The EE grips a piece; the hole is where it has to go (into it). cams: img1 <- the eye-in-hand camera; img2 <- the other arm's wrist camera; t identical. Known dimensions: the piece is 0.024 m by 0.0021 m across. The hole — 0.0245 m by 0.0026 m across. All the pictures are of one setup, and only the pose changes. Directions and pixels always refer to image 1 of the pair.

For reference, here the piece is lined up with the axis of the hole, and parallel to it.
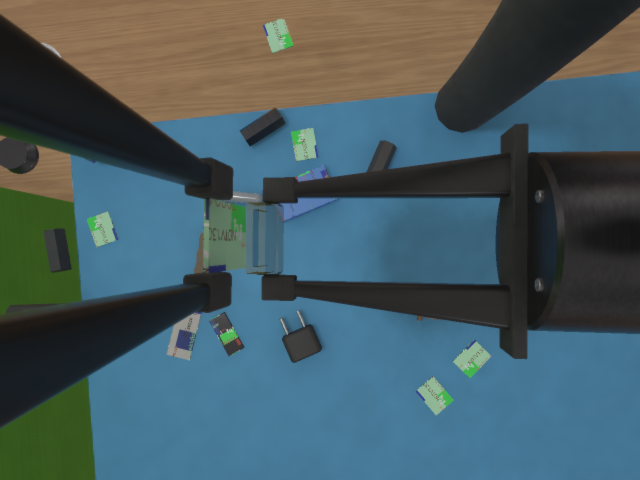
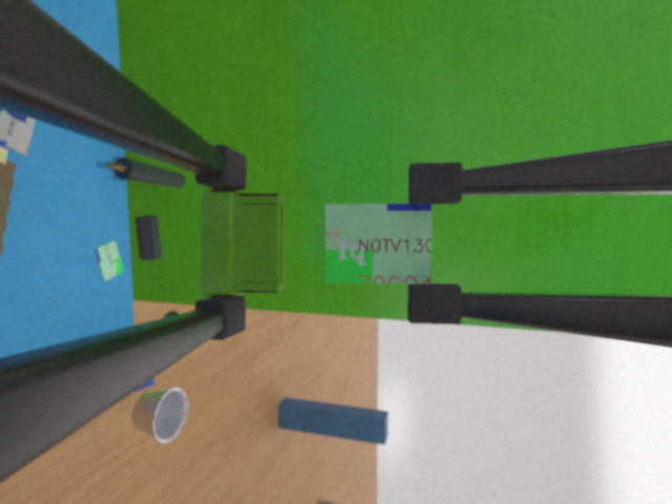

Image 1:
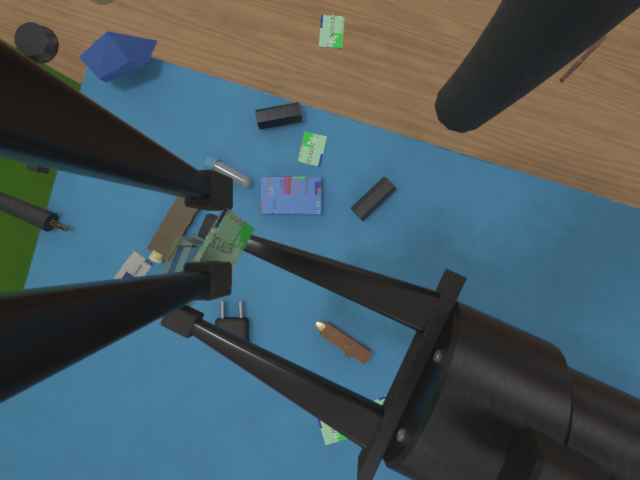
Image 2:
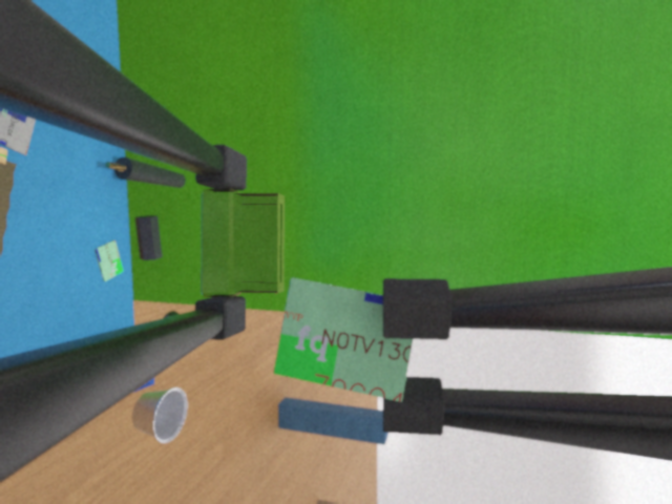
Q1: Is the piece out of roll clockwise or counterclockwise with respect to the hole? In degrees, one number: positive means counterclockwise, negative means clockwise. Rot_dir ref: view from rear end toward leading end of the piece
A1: -3

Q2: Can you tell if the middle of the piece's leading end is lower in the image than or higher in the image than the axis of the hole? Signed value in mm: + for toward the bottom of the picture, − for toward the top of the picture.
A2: -5.0

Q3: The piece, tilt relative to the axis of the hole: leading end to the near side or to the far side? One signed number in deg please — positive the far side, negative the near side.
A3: 5
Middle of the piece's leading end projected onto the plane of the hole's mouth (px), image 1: (244, 253)
